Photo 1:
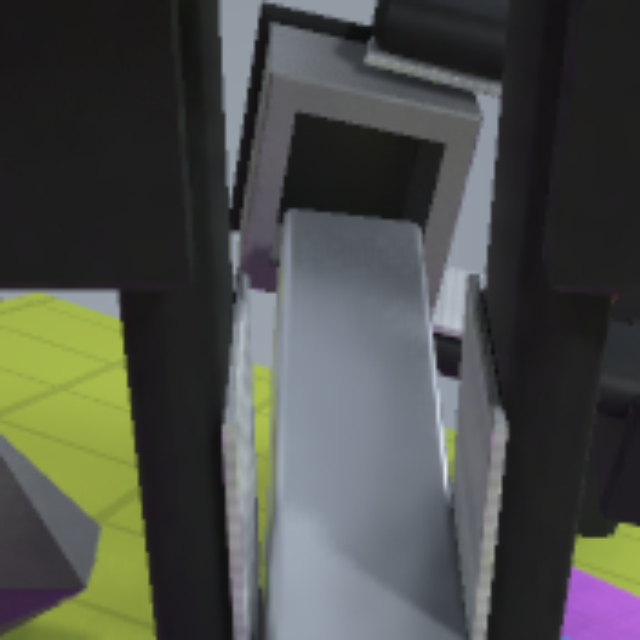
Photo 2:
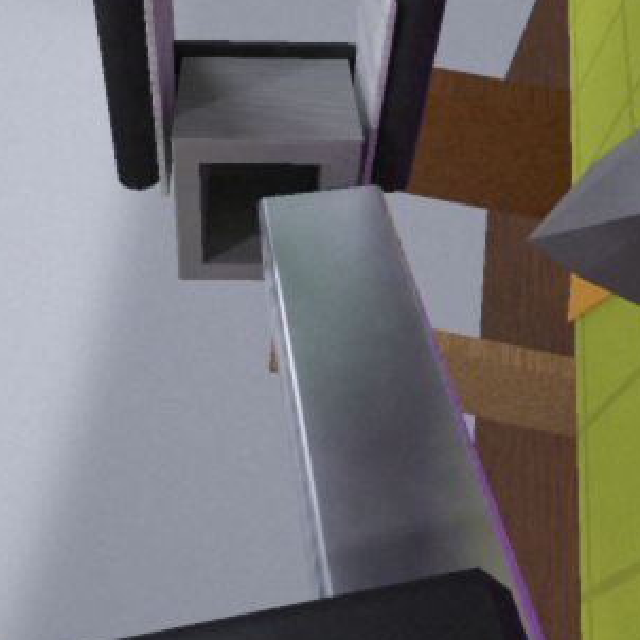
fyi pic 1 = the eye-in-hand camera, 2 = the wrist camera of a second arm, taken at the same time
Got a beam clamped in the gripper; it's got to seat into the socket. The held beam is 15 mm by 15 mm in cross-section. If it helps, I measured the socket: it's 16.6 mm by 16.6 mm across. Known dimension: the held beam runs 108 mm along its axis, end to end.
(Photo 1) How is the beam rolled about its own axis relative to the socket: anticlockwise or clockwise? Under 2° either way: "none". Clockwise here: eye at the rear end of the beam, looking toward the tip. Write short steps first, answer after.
Across its tip, its midline runs from (278, 274) to (411, 289)
Matched to the socket, that would run from (279, 268) to (410, 294)
So it's rolled about 5° anticlockwise
Answer: Anticlockwise
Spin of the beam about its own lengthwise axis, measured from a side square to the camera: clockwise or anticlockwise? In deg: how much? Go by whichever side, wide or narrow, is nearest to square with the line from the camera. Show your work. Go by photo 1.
Across its tip, its midline runs from (278, 274) to (411, 289)
Square to the camera, that would run from (278, 284) to (412, 279)
So it's rolled about 8° clockwise
Answer: Clockwise, 8°
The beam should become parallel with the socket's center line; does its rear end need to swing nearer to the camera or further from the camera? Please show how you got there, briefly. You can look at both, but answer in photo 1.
If it were straight, the beam would be seen about 21° from end-on
It's seen about 26° from end-on
Its rear end leans 26 - 21 = 5° further from the camera, so its tip points nearer to the camera
Answer: Nearer
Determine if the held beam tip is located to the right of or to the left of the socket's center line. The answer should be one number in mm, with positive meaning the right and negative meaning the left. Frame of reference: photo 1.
-2.0
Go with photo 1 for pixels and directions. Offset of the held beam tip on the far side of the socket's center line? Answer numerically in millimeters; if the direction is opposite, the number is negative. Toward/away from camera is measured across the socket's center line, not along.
6.6
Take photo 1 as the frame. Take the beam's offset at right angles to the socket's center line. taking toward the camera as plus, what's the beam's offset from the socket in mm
-6.6 mm
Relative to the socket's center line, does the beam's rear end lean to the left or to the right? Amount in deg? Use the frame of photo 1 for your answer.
Left, 2°
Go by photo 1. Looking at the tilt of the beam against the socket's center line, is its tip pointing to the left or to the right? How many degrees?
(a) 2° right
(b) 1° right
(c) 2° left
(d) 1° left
a
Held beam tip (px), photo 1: (345, 281)
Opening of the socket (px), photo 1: (355, 205)
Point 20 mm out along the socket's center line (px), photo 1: (363, 273)
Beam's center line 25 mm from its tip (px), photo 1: (349, 399)
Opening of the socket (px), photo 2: (265, 216)
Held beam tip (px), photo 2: (321, 239)
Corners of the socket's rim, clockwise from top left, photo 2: (199, 162), (334, 164), (325, 264), (202, 263)
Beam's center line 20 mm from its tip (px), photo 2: (351, 363)
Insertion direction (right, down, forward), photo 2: [-0.03, -0.60, 0.80]
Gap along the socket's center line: 4.6 mm
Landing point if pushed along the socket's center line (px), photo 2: (319, 215)
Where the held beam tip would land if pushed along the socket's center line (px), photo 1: (344, 266)
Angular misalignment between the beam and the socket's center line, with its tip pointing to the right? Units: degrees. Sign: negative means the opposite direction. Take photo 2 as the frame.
-5
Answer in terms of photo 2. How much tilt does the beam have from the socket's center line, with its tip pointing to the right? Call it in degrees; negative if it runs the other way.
-5
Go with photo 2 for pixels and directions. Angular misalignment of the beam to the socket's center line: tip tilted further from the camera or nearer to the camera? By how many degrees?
Nearer, 1°
